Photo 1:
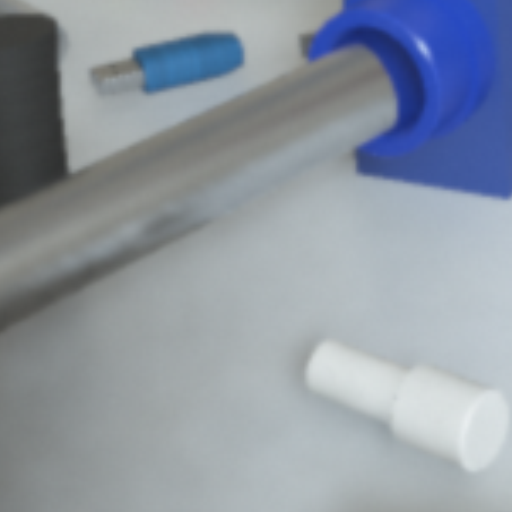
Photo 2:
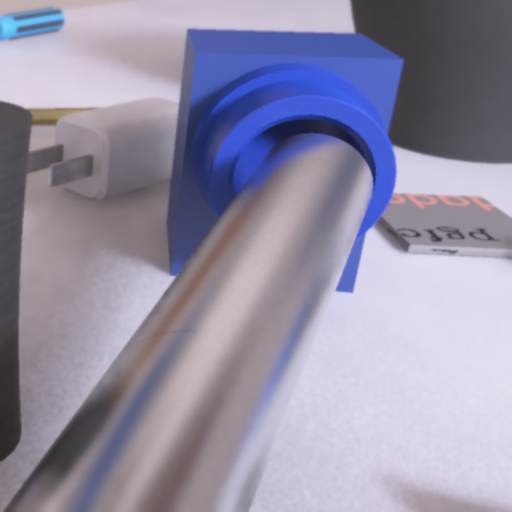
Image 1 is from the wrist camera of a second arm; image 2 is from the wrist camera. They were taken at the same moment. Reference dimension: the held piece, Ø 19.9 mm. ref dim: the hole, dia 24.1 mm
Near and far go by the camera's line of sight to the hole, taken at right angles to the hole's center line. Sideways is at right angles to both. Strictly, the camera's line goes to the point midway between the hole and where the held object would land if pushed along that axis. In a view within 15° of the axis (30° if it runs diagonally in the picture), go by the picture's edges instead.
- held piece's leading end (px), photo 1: (367, 87)
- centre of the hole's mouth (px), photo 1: (371, 84)
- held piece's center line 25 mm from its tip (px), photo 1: (267, 136)
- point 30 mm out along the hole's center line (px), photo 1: (290, 141)
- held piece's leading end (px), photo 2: (312, 183)
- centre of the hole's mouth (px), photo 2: (300, 180)
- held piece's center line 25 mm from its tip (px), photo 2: (280, 241)
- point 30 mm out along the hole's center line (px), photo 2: (337, 245)
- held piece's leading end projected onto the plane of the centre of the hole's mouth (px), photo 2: (308, 176)
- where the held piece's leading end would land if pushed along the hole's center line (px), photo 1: (376, 80)

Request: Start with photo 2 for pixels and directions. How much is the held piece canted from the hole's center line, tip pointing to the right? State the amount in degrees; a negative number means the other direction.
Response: 20.4

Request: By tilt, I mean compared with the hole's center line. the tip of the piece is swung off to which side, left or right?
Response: right
